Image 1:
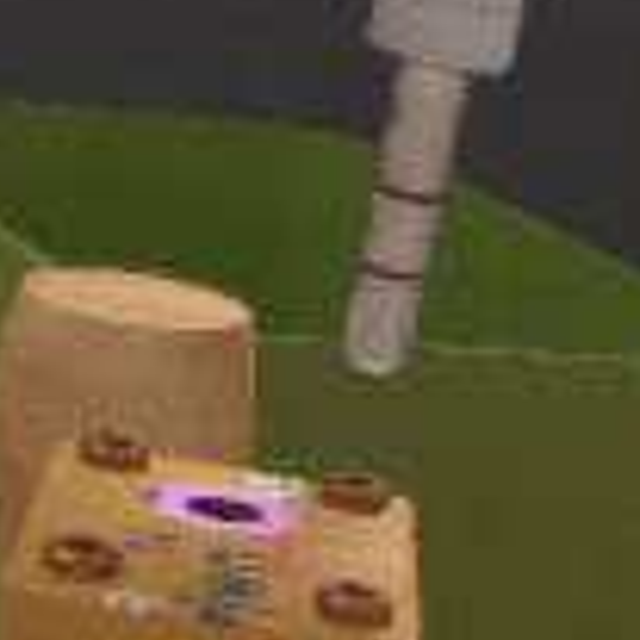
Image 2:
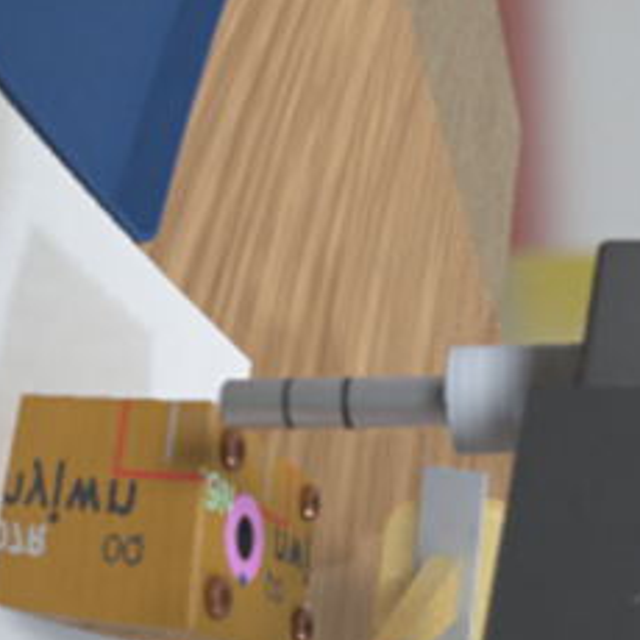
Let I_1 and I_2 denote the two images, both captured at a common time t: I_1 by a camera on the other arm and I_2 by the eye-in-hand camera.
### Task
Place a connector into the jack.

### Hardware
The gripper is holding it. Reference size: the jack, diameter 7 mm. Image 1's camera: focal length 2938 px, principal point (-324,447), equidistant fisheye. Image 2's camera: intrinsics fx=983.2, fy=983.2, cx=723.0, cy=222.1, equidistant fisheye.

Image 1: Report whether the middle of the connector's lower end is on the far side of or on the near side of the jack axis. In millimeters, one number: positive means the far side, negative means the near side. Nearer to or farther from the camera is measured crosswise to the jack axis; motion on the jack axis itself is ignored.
+27.8
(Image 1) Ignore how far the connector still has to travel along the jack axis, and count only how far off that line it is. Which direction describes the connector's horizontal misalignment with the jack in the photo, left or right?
Right
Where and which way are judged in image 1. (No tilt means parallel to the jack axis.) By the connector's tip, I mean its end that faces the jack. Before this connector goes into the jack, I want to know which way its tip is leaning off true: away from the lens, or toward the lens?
Away from the lens
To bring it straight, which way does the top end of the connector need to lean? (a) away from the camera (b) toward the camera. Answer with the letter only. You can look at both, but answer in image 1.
a
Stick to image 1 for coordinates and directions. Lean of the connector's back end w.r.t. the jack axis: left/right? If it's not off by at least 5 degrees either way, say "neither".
neither
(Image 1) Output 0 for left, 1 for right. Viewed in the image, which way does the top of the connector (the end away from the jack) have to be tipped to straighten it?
0
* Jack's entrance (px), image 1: (224,510)
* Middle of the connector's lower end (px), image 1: (371,364)
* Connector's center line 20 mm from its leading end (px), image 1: (416,157)
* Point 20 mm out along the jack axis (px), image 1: (262,280)
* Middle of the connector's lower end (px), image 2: (222,403)
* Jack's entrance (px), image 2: (244,538)
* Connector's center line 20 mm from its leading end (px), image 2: (374,402)
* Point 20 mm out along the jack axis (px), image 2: (370,543)
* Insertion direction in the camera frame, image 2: [-1.00, 0.03, -0.05]
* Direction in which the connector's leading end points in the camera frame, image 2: [-0.99, 0.04, -0.13]
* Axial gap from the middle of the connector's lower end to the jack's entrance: 8.2 mm
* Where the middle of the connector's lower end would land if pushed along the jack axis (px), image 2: (167,402)
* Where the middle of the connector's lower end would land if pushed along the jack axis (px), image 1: (356,449)
